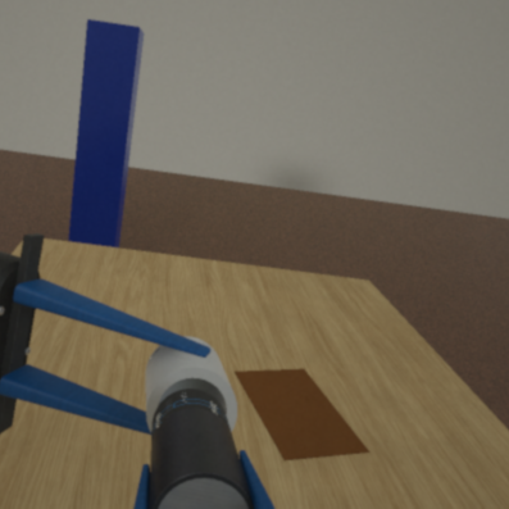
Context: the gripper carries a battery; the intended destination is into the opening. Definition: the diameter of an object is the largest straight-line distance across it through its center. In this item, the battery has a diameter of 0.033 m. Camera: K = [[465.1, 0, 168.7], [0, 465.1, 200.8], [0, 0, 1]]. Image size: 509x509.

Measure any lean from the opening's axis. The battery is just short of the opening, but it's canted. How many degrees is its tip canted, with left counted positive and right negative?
-2°

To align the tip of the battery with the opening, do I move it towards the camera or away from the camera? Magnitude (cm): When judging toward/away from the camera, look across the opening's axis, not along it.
0.59 cm away

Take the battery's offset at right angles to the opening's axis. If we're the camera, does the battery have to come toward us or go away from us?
away from us

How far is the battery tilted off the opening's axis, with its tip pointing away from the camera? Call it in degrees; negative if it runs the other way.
+3

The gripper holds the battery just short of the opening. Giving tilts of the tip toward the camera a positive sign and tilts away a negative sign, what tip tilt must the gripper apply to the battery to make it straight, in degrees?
+3°

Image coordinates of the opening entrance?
(192, 412)

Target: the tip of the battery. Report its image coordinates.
(189, 425)

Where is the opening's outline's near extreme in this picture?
(185, 378)

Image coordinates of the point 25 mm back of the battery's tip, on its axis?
(194, 458)

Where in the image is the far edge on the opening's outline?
(198, 444)

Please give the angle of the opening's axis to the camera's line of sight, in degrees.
28

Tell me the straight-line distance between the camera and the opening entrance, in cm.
24.6 cm

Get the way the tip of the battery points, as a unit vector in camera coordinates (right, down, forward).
[-0.02, -0.02, 1.00]

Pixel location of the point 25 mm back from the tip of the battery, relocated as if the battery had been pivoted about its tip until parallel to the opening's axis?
(196, 461)

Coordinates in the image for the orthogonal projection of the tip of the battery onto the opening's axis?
(197, 437)

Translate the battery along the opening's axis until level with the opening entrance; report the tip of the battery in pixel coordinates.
(185, 401)
